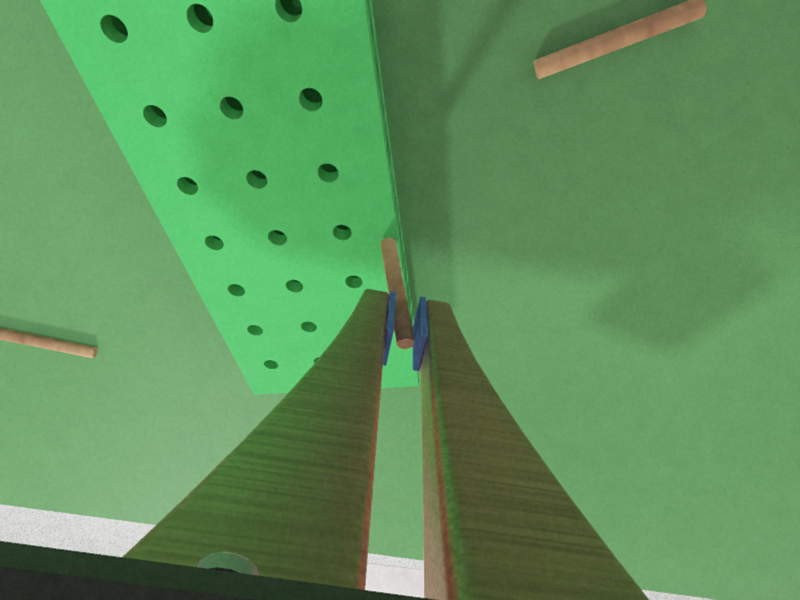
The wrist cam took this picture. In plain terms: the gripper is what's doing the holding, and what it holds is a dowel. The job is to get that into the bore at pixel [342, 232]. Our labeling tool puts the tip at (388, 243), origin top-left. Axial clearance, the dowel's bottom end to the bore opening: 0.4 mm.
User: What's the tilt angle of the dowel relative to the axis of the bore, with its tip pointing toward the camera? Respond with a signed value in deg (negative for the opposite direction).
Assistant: 1

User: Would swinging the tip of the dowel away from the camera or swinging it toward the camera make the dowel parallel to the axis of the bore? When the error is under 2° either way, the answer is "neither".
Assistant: neither

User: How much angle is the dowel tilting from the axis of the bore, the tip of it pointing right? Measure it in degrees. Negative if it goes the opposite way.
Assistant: -9

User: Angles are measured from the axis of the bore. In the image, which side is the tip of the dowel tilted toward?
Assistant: Left

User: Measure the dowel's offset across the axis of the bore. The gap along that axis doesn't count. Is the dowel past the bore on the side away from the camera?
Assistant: Yes

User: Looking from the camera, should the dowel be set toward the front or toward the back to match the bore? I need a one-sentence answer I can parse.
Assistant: It should be set toward the front.

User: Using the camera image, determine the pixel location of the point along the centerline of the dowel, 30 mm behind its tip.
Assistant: (401, 320)

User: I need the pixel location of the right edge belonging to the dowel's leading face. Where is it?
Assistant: (395, 243)

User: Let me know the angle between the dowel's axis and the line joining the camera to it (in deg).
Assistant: 40°

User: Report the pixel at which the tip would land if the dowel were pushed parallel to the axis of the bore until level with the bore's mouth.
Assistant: (388, 242)

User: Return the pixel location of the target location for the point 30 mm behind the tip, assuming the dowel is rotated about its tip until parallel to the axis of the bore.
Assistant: (383, 318)
